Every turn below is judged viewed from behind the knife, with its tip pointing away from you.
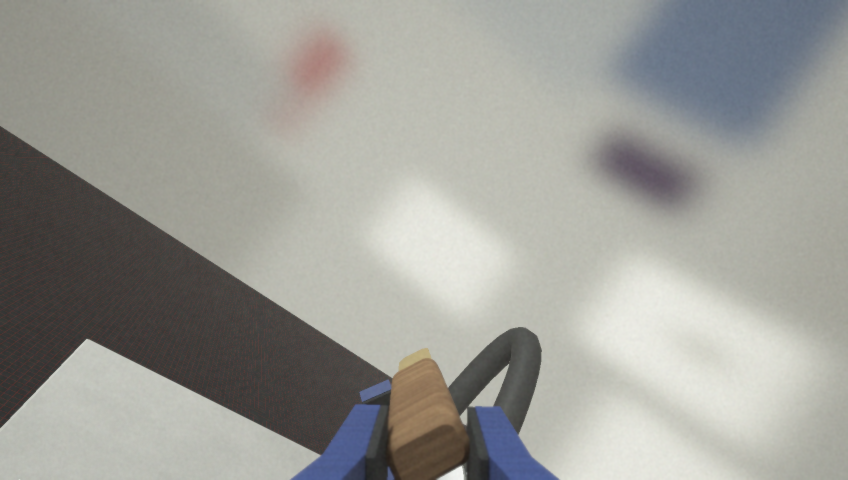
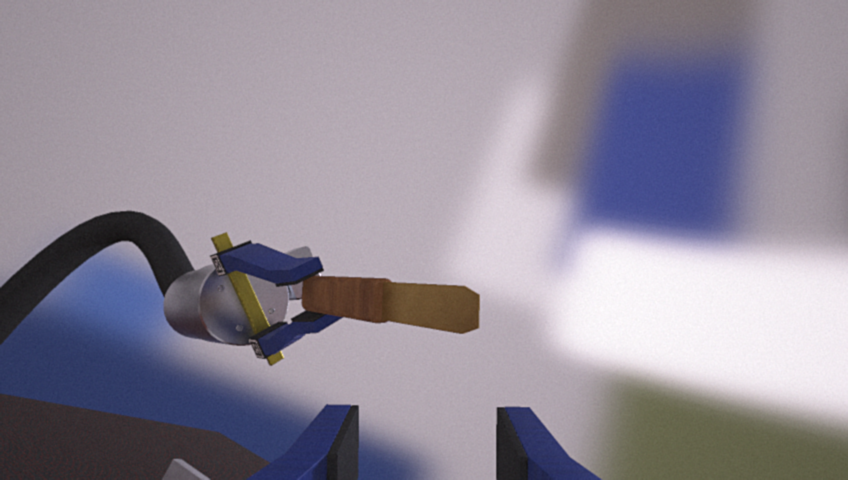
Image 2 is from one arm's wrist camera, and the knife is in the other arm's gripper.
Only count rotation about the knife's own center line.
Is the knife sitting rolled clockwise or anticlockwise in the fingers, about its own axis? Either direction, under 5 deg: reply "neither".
anticlockwise
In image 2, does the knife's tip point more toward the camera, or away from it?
toward
